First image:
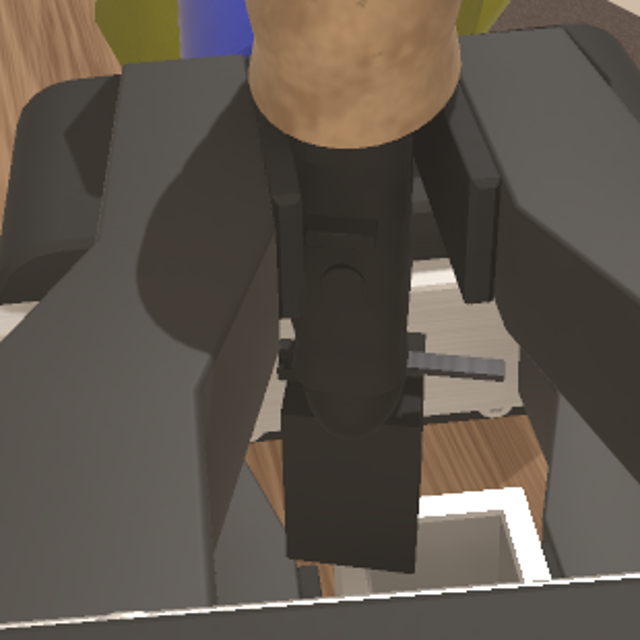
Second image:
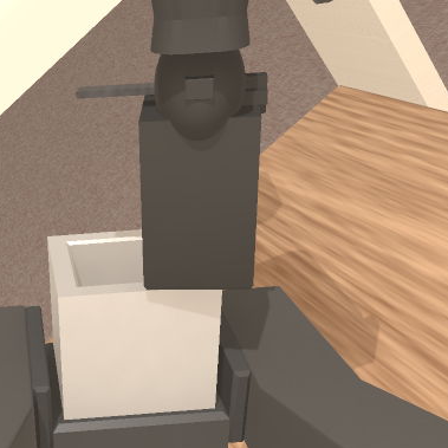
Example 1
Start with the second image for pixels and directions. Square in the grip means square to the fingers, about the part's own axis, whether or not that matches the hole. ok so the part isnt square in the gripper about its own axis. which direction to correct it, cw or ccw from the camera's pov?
ccw
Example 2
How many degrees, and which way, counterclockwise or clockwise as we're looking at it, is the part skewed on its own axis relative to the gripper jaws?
14 degrees clockwise
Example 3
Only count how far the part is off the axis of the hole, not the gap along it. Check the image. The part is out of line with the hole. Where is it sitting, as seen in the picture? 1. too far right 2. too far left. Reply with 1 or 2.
1
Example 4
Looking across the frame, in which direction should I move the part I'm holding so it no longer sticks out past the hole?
To the left.
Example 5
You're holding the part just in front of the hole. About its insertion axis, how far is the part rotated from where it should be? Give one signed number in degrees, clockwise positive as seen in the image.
+14°
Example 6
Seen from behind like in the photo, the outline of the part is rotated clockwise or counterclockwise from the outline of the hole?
clockwise
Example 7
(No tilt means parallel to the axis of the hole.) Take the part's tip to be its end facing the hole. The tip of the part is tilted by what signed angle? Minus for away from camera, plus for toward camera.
-2°
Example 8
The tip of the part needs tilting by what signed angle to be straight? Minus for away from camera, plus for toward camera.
+2°
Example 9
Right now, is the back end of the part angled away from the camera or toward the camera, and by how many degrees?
Toward the camera, 2 degrees
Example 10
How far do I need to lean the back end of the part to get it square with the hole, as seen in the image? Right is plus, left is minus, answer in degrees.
2°
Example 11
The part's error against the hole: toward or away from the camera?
Toward
